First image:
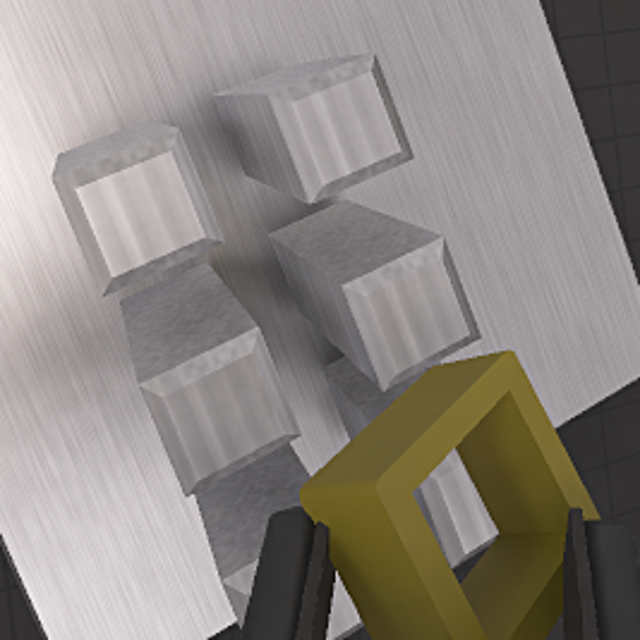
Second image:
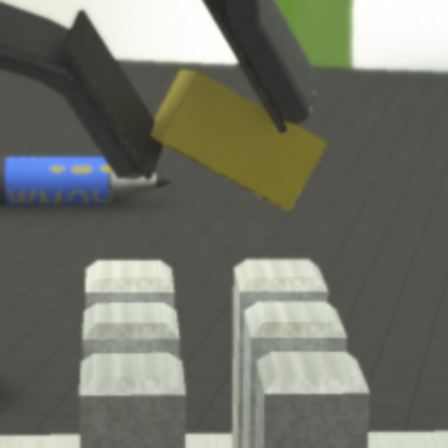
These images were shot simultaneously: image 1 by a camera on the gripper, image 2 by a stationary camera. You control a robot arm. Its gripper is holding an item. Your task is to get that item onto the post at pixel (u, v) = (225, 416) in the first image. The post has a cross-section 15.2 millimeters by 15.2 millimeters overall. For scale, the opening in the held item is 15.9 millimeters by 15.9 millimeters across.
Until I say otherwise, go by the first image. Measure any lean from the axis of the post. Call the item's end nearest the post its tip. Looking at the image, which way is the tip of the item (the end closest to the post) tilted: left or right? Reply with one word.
left
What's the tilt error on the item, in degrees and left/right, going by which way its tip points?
22.4° left
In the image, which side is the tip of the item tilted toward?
Left
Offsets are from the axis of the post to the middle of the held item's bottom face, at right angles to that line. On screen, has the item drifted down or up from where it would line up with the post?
Down
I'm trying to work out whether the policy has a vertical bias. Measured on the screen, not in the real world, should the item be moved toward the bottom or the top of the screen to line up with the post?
Top
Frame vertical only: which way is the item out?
Toward the bottom
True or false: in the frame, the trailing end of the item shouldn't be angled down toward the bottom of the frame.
False
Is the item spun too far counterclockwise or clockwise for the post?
Counterclockwise
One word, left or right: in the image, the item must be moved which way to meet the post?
left
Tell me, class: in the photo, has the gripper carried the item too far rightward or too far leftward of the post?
It has carried it too far rightward.
